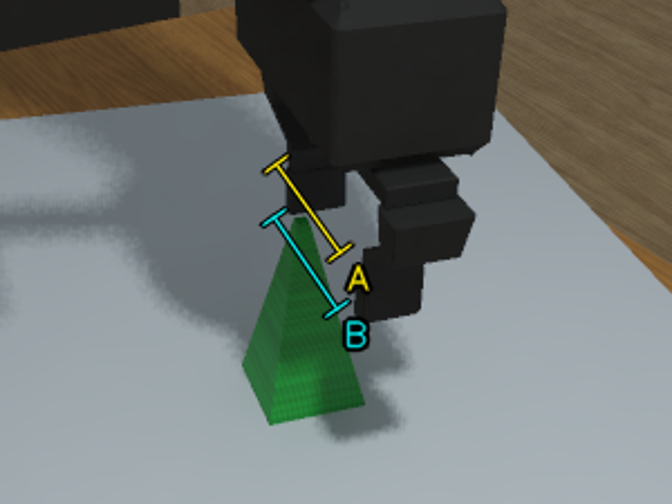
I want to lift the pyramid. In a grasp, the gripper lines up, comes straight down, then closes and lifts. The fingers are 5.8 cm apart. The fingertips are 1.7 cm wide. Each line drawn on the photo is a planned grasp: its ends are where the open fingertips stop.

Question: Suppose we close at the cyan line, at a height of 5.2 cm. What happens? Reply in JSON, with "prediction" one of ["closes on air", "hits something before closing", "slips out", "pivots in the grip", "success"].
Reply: {"prediction": "success"}
